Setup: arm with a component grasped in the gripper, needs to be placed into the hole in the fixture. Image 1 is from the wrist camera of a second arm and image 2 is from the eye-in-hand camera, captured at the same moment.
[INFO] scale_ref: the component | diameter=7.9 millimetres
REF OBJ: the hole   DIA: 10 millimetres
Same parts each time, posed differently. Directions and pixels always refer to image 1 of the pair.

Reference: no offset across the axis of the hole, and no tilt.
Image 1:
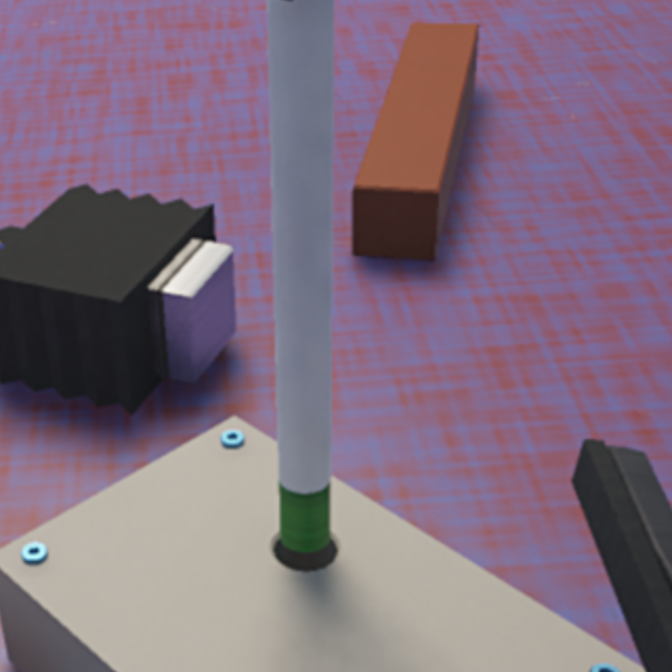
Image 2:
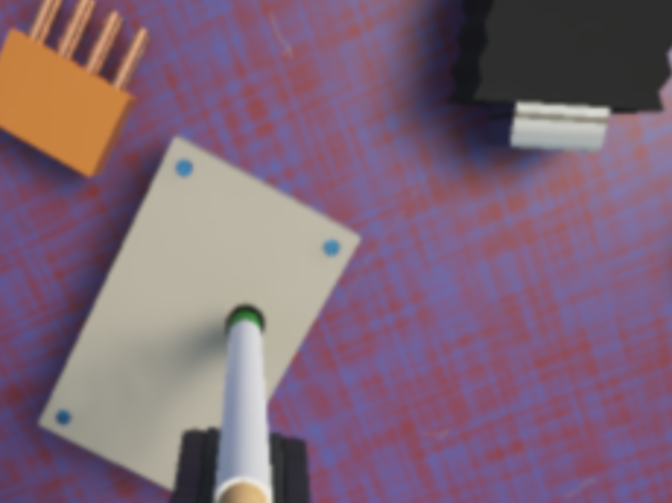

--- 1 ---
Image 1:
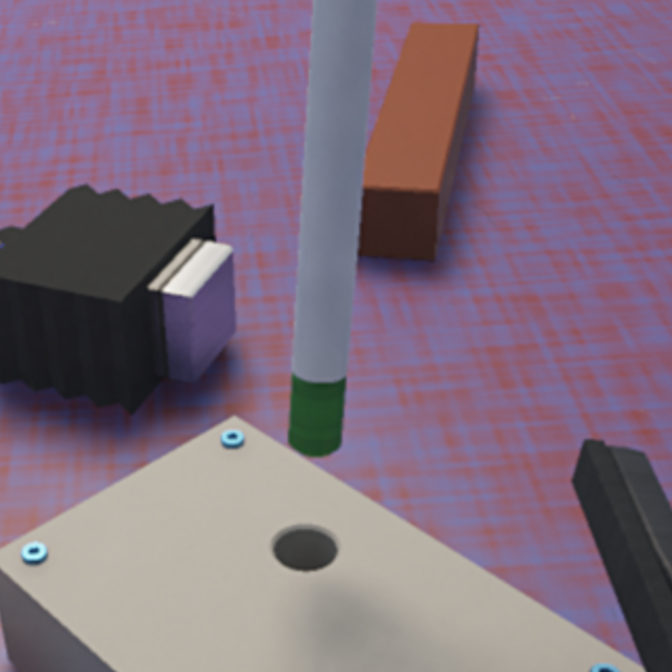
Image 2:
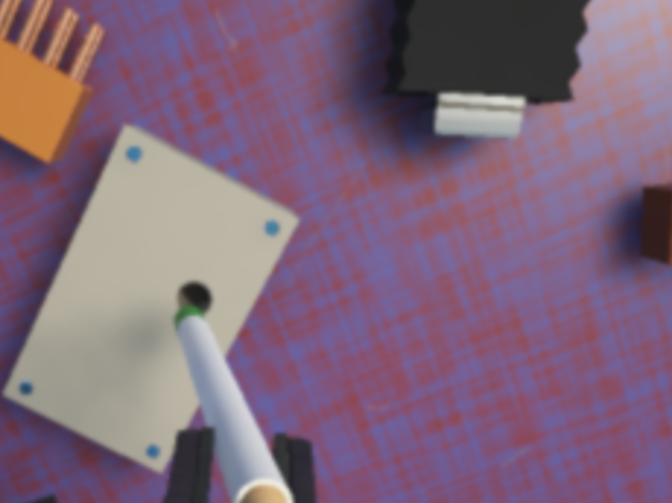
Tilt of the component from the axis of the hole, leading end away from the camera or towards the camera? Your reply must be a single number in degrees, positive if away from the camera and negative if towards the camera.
-8.3
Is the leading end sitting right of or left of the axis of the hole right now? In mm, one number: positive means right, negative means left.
1
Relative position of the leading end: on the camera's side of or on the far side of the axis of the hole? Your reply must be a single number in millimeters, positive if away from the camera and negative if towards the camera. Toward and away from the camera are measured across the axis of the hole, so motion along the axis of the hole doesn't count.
-1
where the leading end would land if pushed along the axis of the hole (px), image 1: (314, 550)

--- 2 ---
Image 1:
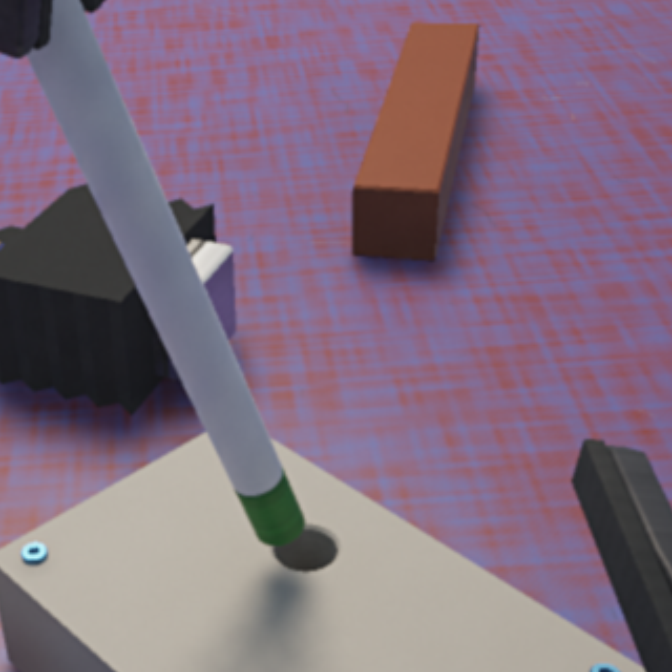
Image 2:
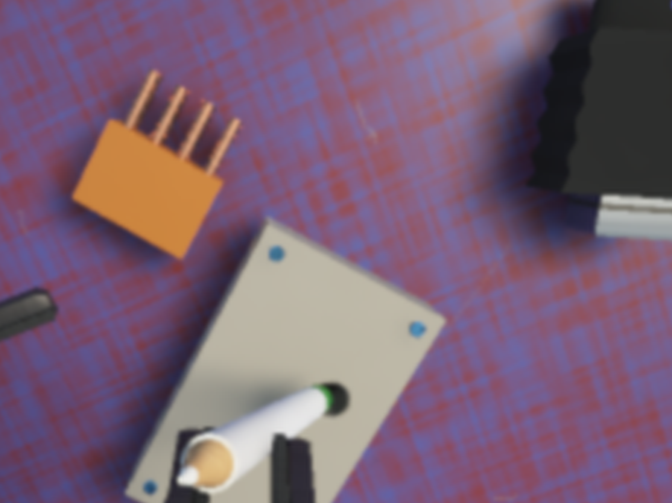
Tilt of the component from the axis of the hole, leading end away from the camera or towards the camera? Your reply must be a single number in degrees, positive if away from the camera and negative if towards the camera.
7.8
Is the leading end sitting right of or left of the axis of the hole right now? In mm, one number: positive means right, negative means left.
-4
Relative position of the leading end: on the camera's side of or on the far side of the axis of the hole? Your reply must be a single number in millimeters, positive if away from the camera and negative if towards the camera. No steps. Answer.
-3
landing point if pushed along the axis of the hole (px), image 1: (282, 561)
